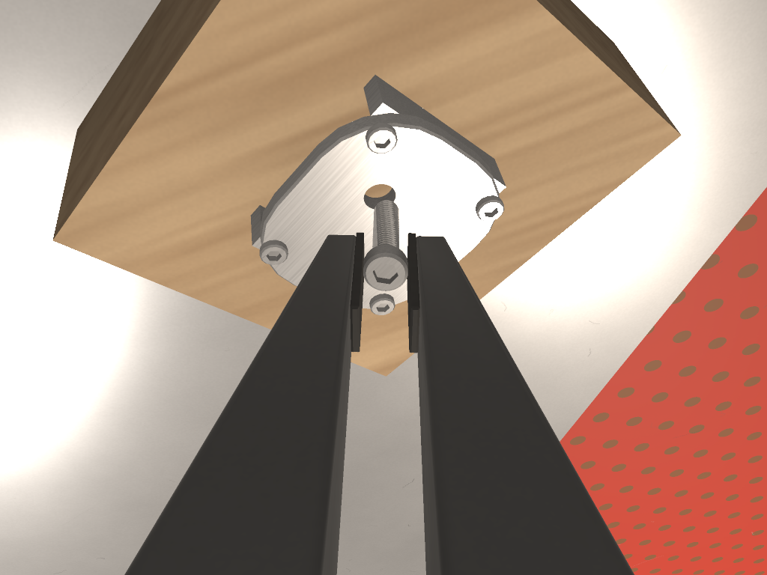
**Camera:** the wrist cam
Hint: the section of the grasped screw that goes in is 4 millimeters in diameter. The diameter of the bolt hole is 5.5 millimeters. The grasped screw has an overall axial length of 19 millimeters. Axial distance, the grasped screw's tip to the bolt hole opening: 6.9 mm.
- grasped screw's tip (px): [386, 210]
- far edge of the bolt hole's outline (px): [382, 208]
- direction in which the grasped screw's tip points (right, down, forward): [0.01, -0.55, 0.83]
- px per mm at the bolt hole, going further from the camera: 4.6
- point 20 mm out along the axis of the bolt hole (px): [399, 282]
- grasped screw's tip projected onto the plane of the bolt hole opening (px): [380, 183]

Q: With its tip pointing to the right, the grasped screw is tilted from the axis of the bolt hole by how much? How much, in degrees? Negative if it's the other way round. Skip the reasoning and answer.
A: +6

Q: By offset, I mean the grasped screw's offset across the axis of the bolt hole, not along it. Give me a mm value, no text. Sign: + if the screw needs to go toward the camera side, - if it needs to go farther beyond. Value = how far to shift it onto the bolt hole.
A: -2.8

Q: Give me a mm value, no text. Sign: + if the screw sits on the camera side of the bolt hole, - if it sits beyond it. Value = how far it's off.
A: 2.8

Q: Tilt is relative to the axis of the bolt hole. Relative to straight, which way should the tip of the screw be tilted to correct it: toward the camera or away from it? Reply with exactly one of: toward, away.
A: toward

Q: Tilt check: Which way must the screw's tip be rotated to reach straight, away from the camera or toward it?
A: The tip must be rotated 15° toward the camera.
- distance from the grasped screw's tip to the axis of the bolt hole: 2.8 mm
